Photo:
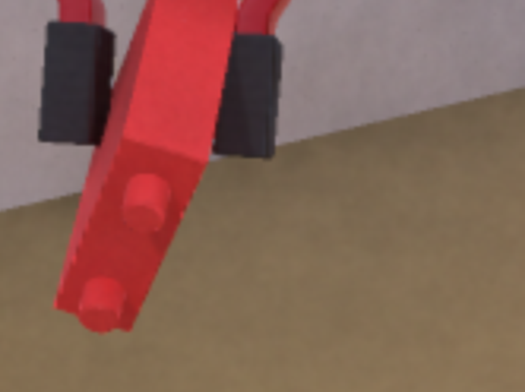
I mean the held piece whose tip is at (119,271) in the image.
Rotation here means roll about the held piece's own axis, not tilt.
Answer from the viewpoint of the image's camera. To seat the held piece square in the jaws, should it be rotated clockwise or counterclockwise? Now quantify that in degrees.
Counterclockwise, 19°
